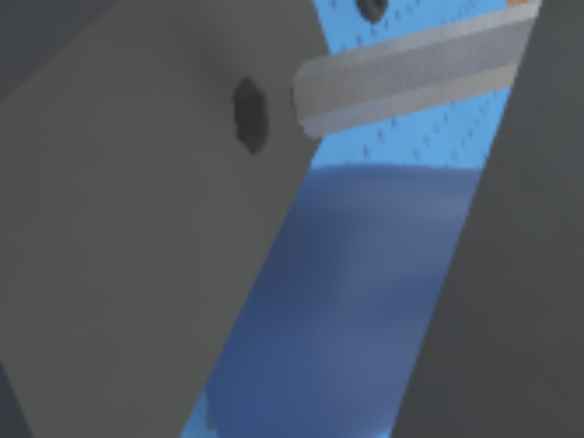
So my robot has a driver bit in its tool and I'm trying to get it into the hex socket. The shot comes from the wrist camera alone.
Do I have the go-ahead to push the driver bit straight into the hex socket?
Yes. It's lined up and straight, so slide it straight in.
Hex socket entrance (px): (252, 114)
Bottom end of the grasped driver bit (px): (303, 100)
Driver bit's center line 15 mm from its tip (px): (417, 71)
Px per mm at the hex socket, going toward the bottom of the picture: 8.3
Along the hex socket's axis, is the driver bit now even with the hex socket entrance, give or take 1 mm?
No
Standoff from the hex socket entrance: 6.9 mm
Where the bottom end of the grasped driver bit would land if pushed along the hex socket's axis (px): (251, 114)
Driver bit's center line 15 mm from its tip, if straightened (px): (417, 71)
